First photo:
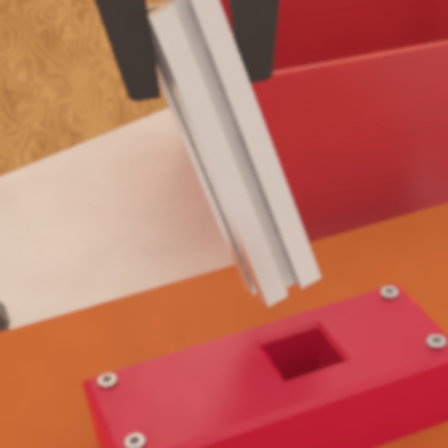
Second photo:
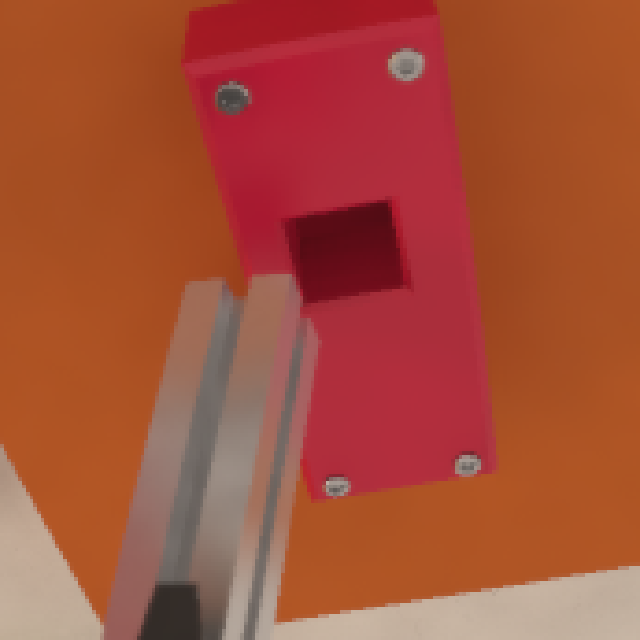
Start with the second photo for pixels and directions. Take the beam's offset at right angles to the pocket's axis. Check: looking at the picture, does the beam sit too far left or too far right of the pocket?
Too far left
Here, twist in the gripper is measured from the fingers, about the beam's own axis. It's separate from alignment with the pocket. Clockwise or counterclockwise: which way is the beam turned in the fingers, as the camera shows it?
counterclockwise
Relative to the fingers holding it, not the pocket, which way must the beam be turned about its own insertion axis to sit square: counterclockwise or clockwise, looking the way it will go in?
Clockwise
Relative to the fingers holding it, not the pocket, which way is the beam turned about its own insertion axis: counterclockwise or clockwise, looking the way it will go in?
Counterclockwise
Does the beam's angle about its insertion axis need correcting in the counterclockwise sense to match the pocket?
No.
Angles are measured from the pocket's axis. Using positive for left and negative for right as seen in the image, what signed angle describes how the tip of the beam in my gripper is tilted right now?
-11°
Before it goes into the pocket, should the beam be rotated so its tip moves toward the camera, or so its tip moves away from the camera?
It should be rotated so its tip moves away from the camera.
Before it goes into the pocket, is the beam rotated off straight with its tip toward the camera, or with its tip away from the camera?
It's rotated with its tip toward the camera.
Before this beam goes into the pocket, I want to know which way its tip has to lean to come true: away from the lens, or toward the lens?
Away from the lens
